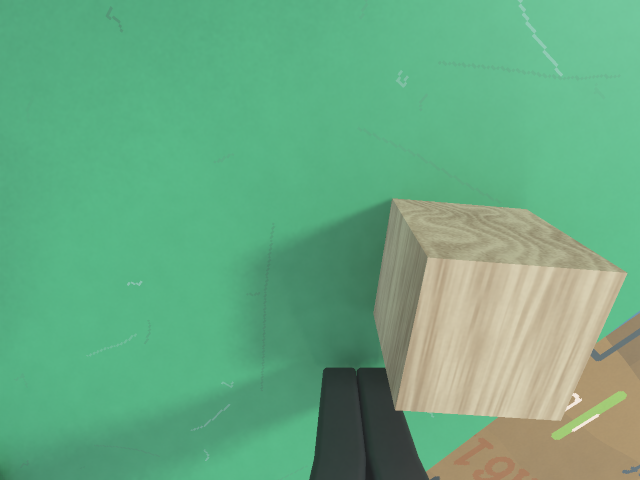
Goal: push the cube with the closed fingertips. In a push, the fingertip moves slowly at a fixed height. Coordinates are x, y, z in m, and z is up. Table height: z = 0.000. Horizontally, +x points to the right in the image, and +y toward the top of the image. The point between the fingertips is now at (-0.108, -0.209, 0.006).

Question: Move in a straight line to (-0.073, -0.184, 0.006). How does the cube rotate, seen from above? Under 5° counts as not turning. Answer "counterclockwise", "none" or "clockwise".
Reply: counterclockwise

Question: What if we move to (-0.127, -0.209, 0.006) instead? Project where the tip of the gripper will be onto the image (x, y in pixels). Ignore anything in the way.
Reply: (286, 384)
